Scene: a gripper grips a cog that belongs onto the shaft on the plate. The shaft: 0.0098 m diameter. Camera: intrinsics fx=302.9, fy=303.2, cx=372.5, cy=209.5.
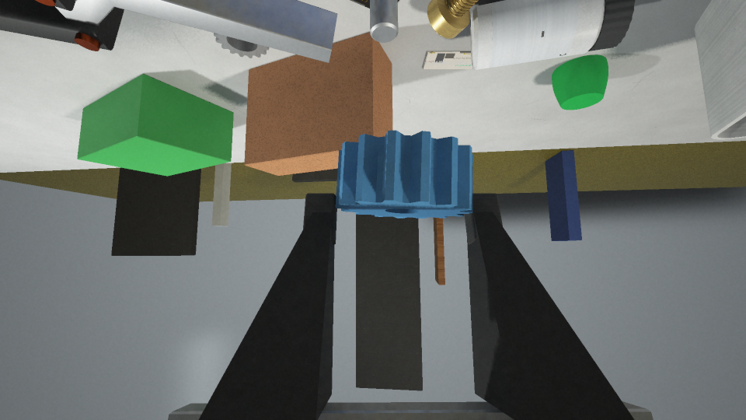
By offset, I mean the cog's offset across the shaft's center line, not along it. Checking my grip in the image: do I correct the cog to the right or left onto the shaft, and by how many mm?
Left, 6.2 mm
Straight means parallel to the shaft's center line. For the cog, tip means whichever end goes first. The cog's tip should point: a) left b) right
a
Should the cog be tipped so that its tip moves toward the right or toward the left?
Its tip should move toward the left.
